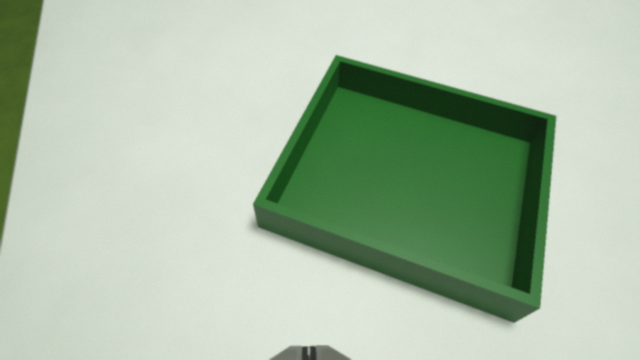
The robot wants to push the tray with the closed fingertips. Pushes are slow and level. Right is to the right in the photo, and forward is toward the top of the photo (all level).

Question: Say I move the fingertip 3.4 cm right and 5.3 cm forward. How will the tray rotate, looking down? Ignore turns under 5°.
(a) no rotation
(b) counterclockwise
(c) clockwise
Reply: a

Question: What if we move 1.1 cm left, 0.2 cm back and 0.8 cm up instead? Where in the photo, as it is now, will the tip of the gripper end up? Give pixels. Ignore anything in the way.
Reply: [274, 352]
